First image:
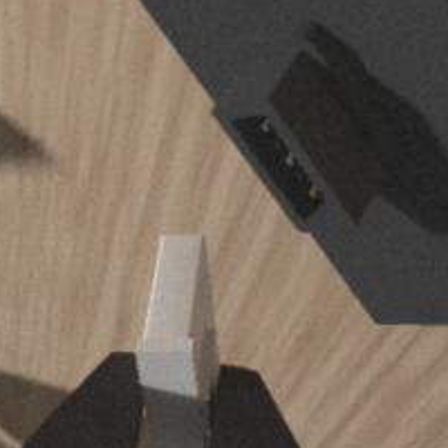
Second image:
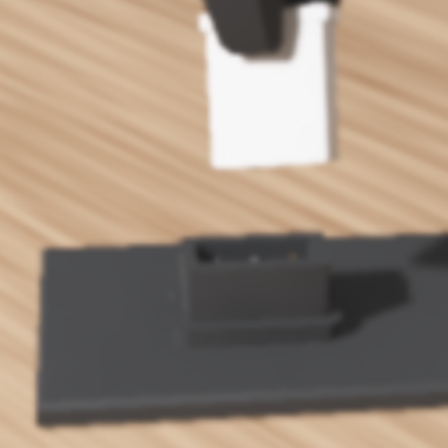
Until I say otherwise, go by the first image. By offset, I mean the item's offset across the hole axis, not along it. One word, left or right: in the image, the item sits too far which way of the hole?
left
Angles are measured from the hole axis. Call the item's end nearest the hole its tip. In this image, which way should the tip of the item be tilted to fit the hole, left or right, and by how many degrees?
Right, 16 degrees
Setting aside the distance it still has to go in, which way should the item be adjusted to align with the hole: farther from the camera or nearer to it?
Nearer
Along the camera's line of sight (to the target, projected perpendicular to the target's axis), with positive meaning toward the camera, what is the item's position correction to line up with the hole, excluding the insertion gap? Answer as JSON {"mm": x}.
{"mm": 6.9}
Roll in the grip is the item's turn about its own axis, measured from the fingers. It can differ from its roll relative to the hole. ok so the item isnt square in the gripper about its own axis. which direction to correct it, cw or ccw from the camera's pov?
cw
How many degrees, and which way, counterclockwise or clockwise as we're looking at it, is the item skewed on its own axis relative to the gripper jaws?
11 degrees counterclockwise
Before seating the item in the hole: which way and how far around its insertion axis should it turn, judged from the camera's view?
counterclockwise 28°
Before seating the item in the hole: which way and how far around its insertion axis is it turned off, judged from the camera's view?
clockwise 28°
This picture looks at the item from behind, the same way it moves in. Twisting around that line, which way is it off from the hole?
Clockwise.
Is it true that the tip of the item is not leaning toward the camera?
Yes
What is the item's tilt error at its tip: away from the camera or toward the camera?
The tip is off by 25° away from the camera.
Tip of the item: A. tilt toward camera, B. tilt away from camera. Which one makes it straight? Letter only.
A
